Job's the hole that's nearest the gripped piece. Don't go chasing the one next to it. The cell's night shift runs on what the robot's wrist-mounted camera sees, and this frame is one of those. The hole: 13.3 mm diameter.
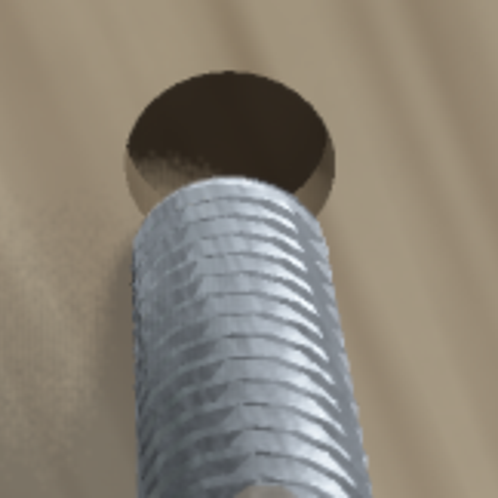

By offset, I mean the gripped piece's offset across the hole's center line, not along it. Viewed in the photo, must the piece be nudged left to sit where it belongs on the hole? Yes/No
No
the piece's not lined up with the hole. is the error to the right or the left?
to the left
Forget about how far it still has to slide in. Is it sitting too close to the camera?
No
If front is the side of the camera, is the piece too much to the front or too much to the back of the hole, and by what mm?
Too much to the back, 1.3 mm.
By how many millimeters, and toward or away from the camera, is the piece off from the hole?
1.3 mm away from the camera.
